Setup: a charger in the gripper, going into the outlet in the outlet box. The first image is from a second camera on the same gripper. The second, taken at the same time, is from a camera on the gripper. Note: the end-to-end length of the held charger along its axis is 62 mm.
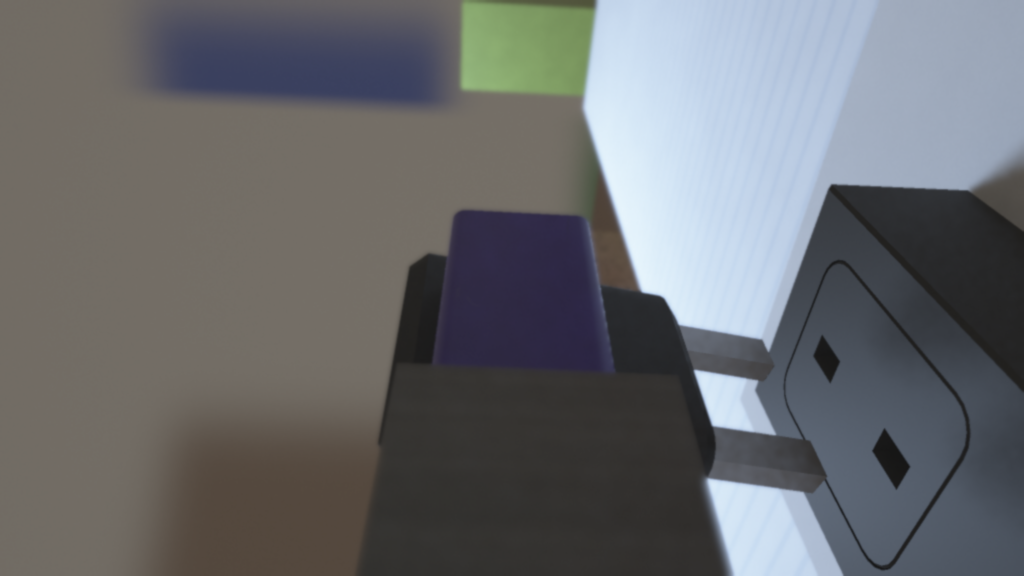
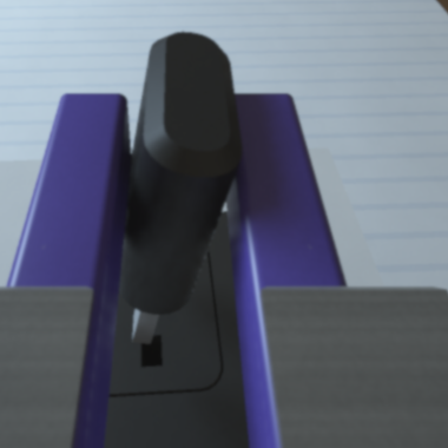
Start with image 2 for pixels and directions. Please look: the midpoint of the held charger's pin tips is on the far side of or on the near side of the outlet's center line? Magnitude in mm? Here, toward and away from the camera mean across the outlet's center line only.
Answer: 0.2 mm to the near side
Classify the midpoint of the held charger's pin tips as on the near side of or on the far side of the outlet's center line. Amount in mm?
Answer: 0.2 mm to the near side
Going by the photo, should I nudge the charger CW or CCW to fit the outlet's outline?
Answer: Nudge it 3.4° CCW.
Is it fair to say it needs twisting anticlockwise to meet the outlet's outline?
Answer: Yes
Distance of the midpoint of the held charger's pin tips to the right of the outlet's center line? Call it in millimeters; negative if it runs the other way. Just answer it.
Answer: -1.2
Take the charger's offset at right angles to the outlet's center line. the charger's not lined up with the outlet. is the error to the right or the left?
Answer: to the left
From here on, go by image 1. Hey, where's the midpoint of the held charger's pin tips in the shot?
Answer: [788, 409]
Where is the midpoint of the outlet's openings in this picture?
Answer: [855, 404]
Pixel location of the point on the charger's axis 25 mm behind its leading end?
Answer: [638, 385]
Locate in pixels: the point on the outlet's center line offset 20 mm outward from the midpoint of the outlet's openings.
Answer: [731, 401]
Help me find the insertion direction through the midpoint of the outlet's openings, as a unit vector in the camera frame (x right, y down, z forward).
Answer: [1.00, 0.03, 0.06]
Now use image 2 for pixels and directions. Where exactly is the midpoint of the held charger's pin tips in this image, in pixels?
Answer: [144, 285]
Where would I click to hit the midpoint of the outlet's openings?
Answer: [150, 306]
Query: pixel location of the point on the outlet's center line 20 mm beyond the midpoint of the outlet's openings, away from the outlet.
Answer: [148, 261]
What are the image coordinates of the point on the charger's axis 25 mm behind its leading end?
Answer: [160, 220]
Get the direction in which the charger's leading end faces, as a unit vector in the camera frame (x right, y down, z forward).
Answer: [-0.17, 0.77, 0.62]
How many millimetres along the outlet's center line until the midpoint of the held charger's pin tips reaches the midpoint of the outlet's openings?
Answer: 10.7 mm
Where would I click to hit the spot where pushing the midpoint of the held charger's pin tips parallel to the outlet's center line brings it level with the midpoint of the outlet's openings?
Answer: [145, 308]
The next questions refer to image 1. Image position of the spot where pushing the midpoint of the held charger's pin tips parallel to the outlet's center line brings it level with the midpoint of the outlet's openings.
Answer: [853, 411]
